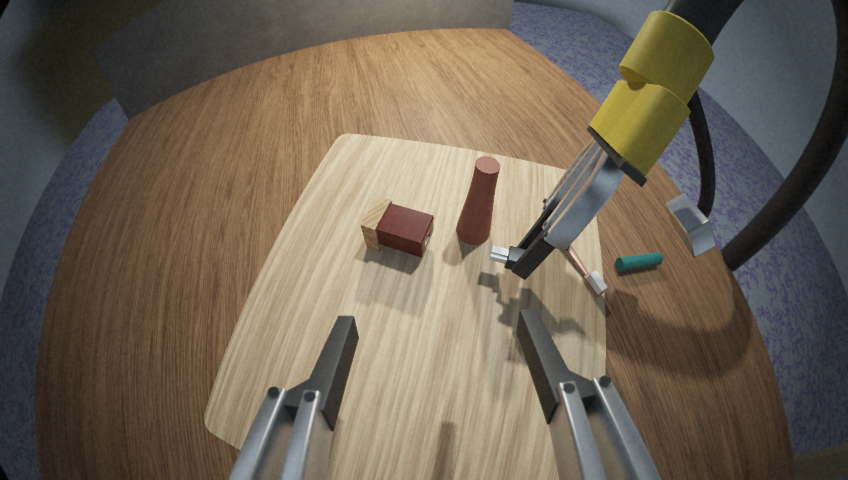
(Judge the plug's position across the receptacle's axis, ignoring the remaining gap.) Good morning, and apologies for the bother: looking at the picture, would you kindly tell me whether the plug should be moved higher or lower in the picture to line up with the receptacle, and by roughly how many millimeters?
Lower, by 5.2 mm
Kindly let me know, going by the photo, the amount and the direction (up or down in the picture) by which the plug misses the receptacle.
Up, 5.2 mm
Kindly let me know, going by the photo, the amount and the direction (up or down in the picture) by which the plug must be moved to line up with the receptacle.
Down, 5.2 mm
